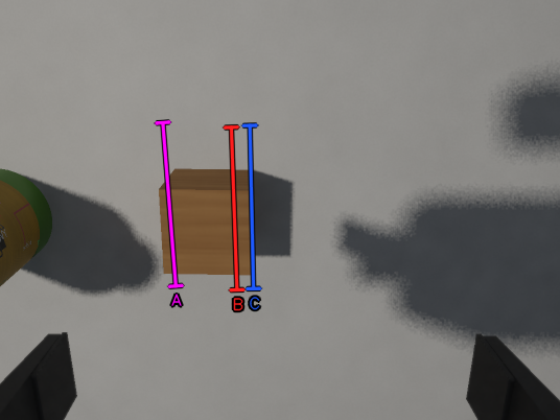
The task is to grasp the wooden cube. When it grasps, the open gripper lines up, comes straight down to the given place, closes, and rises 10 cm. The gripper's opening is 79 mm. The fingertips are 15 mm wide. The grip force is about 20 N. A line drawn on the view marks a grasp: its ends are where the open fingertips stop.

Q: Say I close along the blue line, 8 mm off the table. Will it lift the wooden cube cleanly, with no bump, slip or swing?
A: Yes.
